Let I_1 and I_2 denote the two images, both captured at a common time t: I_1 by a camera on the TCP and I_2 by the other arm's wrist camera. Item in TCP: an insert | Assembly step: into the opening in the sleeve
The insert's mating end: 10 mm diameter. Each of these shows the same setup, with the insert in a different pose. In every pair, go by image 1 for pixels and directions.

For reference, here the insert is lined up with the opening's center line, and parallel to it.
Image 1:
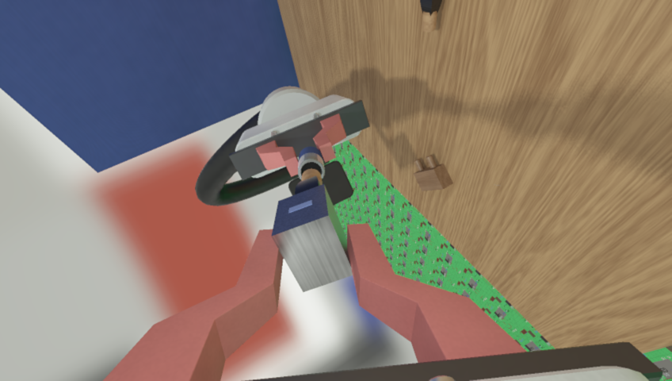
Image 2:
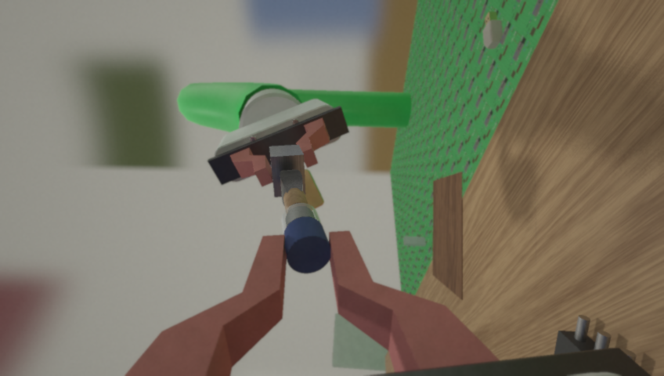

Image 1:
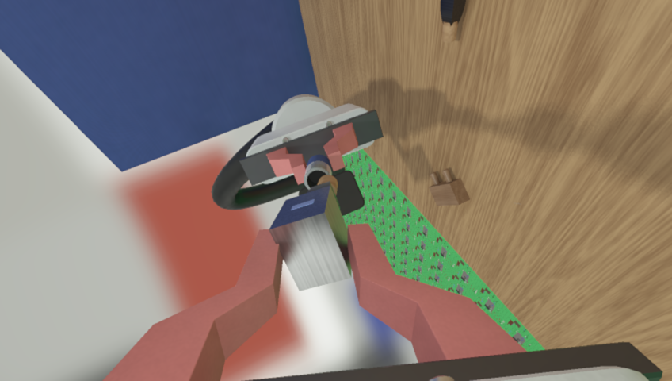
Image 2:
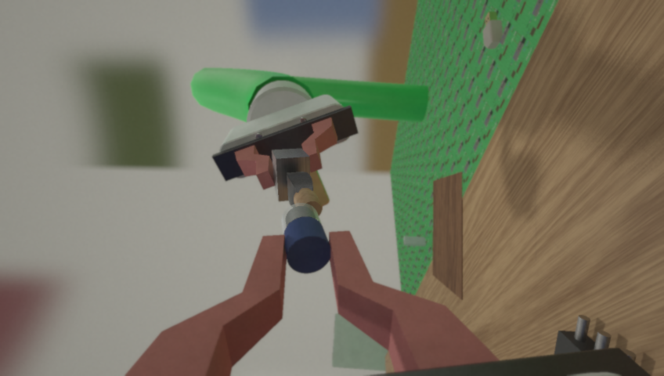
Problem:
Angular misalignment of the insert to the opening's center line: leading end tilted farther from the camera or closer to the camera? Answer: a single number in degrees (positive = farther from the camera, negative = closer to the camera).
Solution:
2
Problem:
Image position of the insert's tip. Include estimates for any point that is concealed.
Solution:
[328, 182]
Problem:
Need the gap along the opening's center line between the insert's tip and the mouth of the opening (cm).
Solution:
0.0

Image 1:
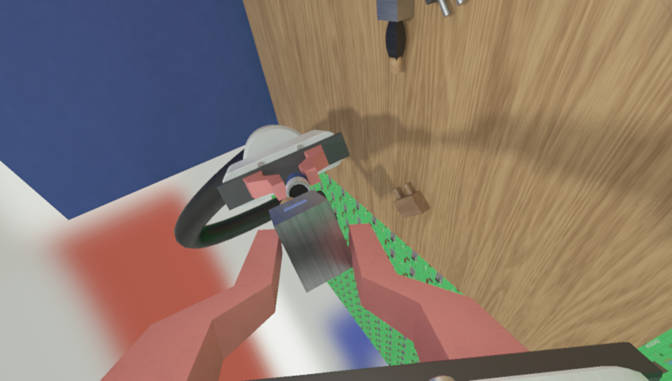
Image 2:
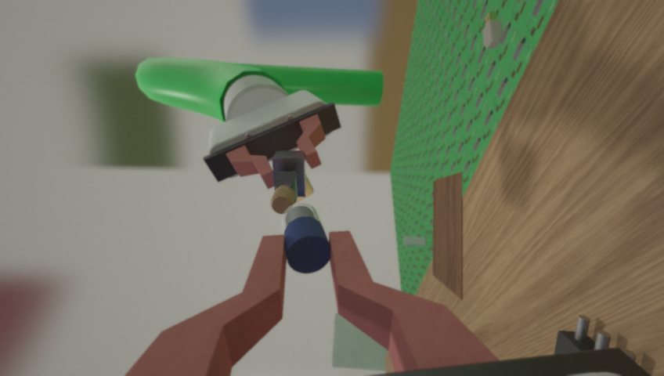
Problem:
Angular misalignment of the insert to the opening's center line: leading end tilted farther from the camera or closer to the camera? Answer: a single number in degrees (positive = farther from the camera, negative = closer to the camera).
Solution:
7
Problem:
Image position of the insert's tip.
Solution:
[289, 205]
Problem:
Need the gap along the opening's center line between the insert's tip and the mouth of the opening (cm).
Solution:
1.4
